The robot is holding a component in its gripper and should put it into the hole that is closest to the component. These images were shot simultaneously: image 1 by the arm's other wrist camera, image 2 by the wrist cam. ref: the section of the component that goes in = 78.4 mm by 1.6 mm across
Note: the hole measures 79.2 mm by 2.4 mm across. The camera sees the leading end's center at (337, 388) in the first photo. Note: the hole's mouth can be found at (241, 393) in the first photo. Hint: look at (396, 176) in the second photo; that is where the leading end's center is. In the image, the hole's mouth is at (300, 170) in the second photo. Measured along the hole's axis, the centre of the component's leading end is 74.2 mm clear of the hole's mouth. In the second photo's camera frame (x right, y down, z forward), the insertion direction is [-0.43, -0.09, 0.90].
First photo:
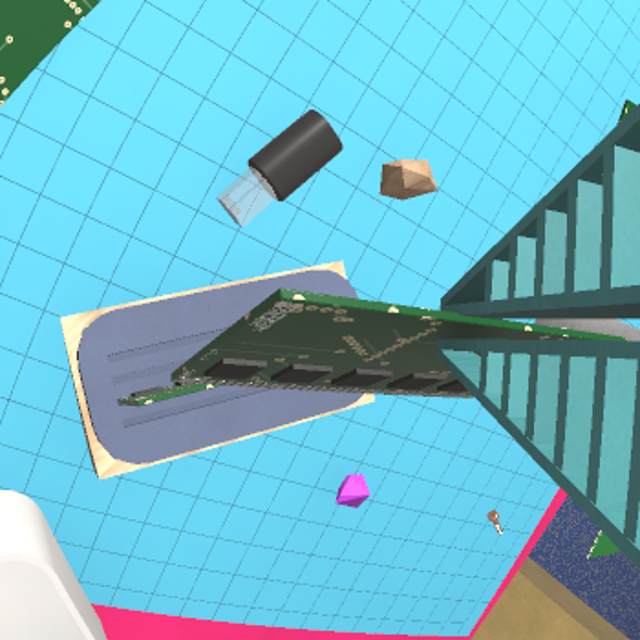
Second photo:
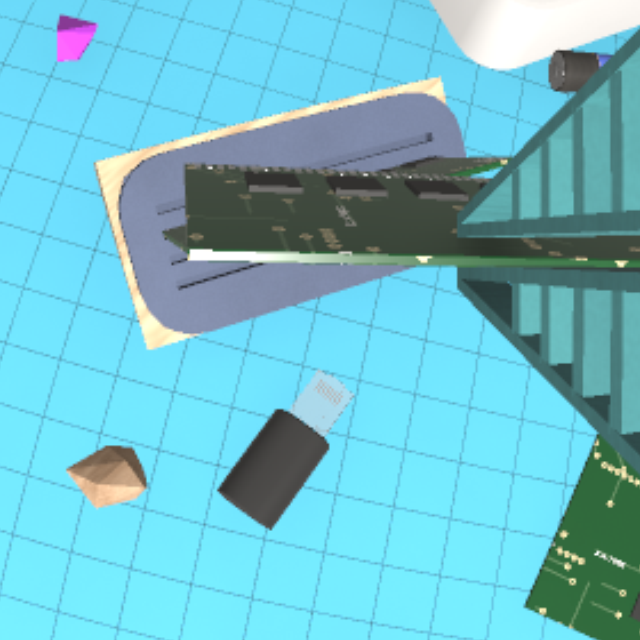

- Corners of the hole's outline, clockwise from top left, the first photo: (125, 419), (345, 362), (347, 369), (127, 427)
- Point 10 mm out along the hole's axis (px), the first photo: (249, 393)
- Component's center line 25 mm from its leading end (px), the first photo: (401, 361)
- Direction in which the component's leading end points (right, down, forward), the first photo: [-0.62, 0.29, 0.73]
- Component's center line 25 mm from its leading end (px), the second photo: (433, 211)
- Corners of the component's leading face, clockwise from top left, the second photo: (194, 163), (577, 183), (576, 190), (193, 172)
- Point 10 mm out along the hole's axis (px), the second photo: (310, 171)
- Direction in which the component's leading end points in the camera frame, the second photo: [-0.30, -0.30, 0.91]
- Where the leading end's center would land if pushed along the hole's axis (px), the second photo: (294, 172)
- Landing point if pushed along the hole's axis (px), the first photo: (245, 392)
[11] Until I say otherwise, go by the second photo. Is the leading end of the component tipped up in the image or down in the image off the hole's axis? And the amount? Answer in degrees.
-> 12 deg up
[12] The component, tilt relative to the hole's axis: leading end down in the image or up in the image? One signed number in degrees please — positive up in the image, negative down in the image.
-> 12
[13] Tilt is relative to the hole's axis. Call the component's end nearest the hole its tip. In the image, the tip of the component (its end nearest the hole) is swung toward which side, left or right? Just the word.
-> right
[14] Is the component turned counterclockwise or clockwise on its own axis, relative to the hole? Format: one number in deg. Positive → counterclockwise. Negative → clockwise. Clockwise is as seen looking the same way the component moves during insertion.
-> -16
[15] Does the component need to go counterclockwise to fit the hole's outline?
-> Yes
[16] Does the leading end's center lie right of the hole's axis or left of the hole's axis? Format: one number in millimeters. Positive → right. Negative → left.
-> -1.6
